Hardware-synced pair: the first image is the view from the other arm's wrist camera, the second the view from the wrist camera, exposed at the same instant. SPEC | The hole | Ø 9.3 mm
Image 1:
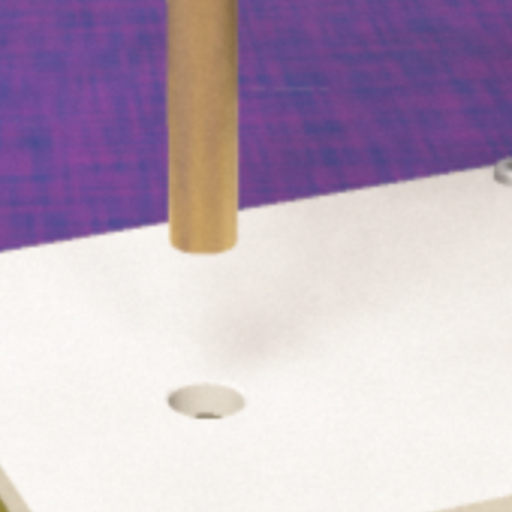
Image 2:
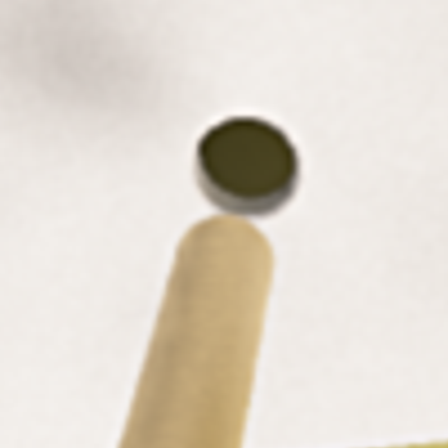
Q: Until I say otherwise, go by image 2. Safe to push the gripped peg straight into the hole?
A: Yes. It's lined up and straight, so slide it straight in.
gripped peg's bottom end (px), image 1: (203, 240)
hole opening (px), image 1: (207, 398)
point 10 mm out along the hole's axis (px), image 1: (206, 324)
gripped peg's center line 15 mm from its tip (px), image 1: (202, 122)
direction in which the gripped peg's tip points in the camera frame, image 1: [0.05, 0.93, 0.36]
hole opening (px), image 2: (244, 168)
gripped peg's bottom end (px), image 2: (224, 261)
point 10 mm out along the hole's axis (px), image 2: (235, 208)
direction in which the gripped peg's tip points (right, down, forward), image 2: [0.07, -0.37, 0.93]
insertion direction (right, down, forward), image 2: [0.07, -0.37, 0.93]
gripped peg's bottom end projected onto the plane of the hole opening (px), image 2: (245, 172)
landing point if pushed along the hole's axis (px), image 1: (204, 398)
